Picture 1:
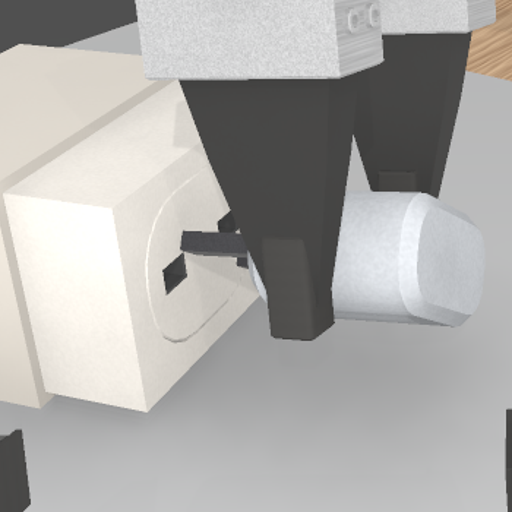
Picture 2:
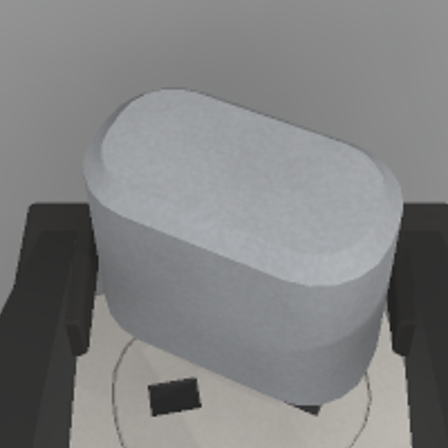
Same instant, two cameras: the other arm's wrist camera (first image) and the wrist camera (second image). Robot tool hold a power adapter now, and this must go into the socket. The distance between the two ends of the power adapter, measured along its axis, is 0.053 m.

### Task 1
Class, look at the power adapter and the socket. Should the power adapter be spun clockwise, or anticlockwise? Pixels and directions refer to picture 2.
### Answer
anticlockwise

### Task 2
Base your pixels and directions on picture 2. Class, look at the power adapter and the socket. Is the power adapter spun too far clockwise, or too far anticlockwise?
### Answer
clockwise

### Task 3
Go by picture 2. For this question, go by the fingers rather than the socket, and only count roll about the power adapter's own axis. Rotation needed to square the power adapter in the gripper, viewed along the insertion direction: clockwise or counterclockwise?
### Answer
Counterclockwise

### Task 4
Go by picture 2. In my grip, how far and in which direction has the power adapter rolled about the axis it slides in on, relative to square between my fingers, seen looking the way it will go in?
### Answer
25° clockwise

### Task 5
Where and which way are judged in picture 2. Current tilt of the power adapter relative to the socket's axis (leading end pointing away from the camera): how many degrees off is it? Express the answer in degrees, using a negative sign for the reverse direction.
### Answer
+6
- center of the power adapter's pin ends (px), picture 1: (216, 251)
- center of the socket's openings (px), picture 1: (202, 248)
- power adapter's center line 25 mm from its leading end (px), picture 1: (324, 256)
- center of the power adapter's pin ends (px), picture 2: (240, 372)
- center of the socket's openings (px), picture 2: (240, 384)
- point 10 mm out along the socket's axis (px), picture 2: (239, 348)
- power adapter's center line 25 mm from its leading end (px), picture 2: (240, 287)
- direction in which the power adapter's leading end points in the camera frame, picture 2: [0.00, 0.72, 0.70]
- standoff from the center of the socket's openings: 3.5 mm
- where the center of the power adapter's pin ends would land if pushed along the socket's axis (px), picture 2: (241, 384)
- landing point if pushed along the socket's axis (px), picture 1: (202, 249)

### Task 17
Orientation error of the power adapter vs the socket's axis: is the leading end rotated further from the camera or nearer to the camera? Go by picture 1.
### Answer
further

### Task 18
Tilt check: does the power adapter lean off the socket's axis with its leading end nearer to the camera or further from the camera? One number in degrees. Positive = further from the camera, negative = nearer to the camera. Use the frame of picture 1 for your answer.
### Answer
+3
